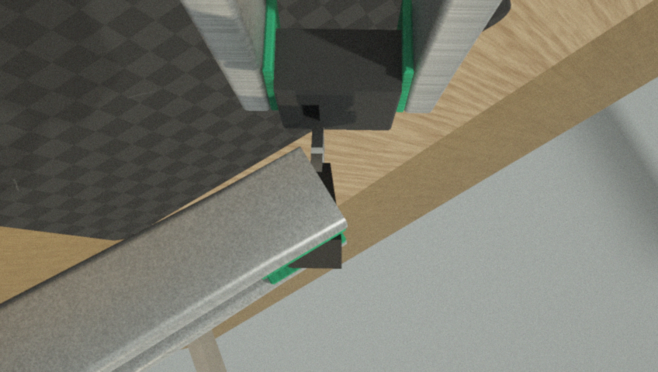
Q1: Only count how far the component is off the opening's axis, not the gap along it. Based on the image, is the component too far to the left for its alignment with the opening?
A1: No

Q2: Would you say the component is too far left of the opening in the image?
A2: No

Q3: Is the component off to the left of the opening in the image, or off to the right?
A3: It's off to the right.

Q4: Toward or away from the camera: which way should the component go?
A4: Toward the camera

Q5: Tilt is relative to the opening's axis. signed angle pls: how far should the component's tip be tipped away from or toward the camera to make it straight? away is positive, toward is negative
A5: -17°

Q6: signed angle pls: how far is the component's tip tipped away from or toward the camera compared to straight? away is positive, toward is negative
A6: +17°
